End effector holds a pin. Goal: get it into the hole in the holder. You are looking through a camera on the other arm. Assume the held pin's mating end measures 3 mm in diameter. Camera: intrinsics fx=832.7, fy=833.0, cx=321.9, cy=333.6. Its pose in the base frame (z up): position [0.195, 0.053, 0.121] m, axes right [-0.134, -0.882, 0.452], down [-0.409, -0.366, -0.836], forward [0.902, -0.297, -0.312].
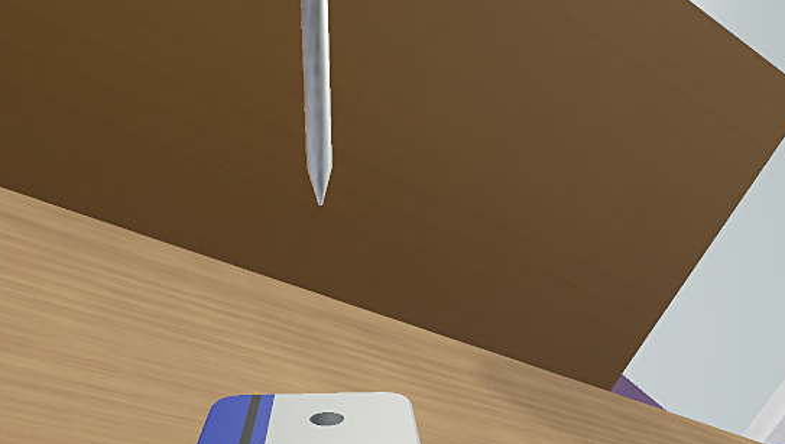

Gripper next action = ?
It's lined up and straight, so slide it straight in.

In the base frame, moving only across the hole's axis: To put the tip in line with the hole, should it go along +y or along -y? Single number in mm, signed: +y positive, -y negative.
0.0

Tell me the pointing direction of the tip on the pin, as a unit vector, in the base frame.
[-0.13, -0.46, -0.88]

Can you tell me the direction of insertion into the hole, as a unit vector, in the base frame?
[-0.13, -0.46, -0.88]

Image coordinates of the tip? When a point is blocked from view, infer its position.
(320, 205)

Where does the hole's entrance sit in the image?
(326, 418)

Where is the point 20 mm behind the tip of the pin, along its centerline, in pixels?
(315, 27)

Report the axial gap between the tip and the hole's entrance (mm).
27.6 mm

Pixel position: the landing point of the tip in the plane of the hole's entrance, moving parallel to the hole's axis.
(326, 418)

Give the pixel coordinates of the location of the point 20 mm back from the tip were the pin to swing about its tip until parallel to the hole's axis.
(315, 27)

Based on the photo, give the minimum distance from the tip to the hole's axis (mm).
0.0 mm
